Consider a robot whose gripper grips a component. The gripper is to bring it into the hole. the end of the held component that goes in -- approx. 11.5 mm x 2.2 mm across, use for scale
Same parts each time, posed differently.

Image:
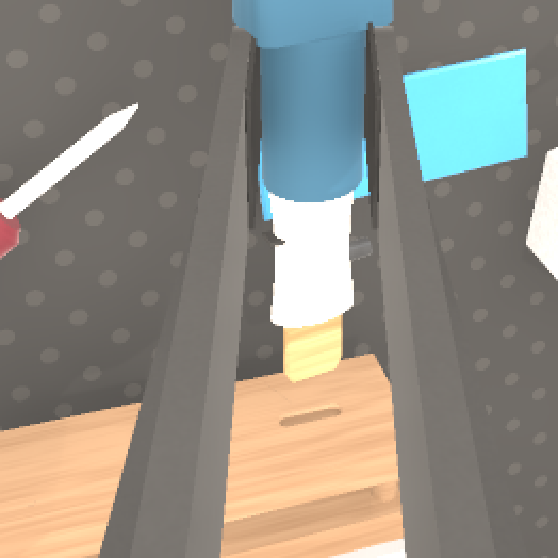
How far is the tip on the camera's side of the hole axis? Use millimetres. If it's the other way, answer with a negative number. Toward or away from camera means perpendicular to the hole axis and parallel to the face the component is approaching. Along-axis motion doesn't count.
2
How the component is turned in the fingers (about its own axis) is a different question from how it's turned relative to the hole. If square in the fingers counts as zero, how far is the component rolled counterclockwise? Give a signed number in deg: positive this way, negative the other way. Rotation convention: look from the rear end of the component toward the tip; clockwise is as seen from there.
25
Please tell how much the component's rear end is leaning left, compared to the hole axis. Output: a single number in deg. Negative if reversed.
0
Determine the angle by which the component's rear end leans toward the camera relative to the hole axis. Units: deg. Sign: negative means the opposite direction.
3

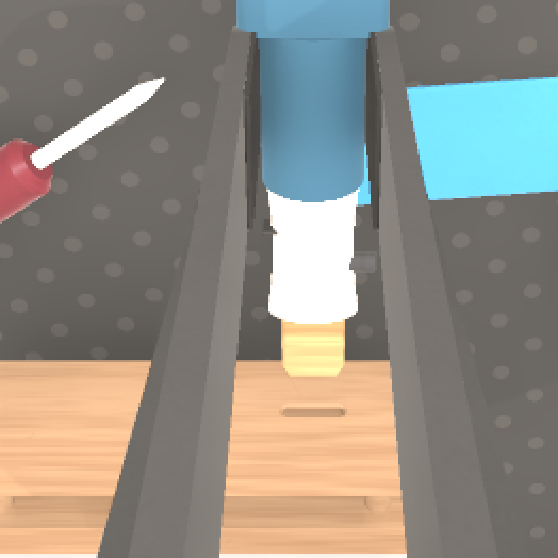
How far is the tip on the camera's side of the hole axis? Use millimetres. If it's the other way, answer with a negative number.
0
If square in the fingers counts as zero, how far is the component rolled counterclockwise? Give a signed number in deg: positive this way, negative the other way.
0
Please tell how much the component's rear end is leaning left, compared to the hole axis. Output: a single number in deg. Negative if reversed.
0
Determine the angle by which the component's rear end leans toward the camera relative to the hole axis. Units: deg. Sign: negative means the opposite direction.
0

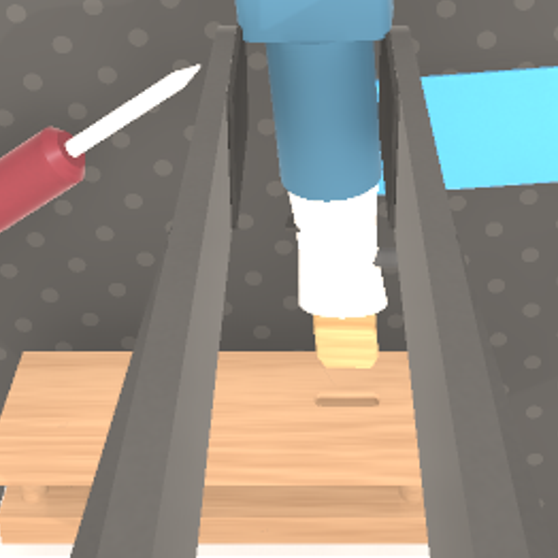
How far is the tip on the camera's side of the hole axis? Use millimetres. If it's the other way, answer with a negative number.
-2
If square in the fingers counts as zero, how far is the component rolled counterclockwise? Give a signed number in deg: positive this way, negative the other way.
-7
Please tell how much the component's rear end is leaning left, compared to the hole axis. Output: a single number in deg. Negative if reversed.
5
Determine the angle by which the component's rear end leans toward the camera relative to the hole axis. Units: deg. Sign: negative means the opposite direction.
2

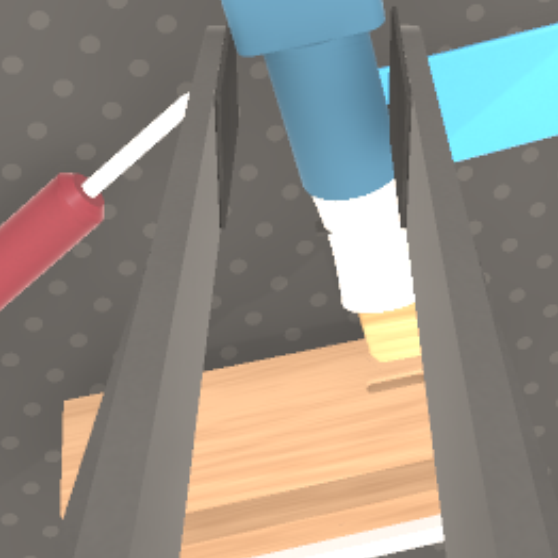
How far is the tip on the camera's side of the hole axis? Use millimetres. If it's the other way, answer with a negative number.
3
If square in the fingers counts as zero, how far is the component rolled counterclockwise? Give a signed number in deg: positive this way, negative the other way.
0
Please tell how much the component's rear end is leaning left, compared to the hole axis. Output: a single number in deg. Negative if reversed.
8
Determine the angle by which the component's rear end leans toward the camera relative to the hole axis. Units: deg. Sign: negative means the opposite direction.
2

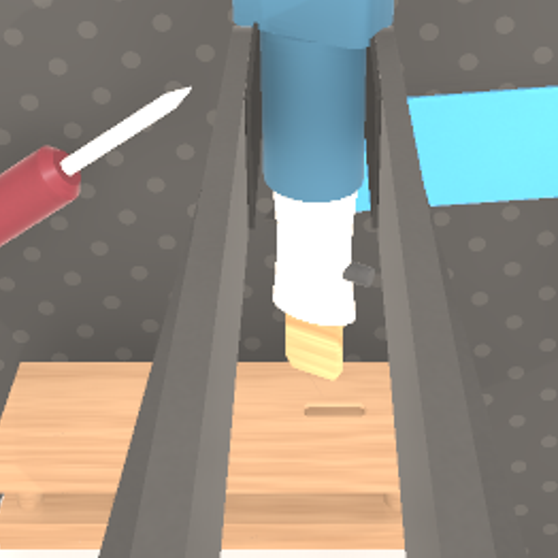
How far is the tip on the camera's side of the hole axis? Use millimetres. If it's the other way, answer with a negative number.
4
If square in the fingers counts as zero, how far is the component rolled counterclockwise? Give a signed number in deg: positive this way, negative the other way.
-25
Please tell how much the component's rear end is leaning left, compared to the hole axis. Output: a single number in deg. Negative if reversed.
0
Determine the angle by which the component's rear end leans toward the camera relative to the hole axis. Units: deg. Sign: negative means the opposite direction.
1
